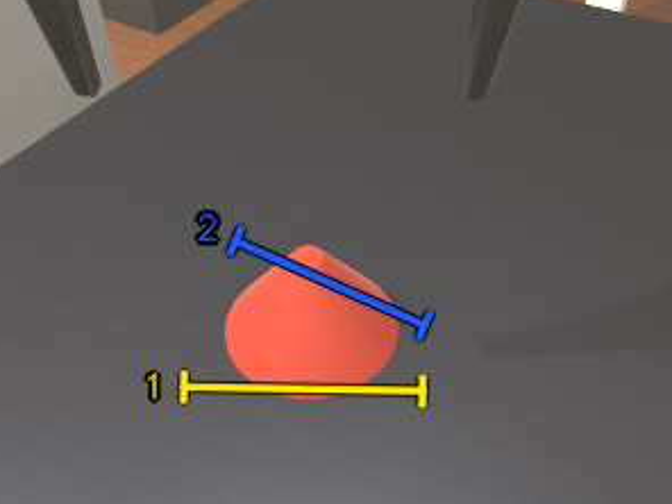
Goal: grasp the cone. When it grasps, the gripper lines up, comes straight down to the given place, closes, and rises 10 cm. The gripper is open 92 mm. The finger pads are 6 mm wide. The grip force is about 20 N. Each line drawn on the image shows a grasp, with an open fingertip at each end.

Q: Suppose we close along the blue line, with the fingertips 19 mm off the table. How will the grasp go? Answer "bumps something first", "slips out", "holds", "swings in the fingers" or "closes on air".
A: slips out
